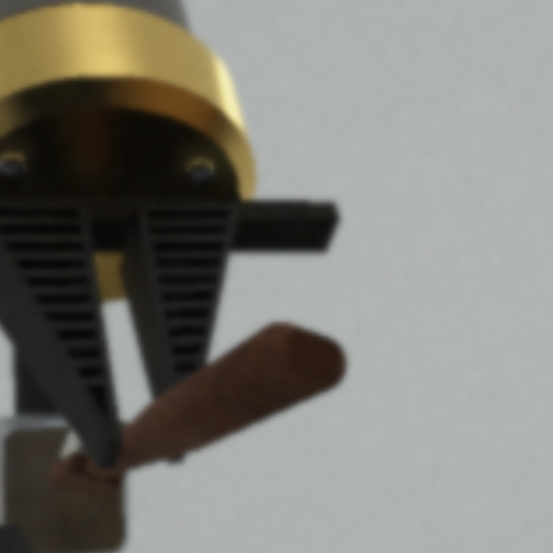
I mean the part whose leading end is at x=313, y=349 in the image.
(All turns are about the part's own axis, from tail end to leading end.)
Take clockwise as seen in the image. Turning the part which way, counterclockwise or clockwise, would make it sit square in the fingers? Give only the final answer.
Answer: Counterclockwise

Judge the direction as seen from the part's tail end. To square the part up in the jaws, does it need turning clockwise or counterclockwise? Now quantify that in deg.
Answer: 21.4° clockwise

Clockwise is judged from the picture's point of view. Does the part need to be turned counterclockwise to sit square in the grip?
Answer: Yes
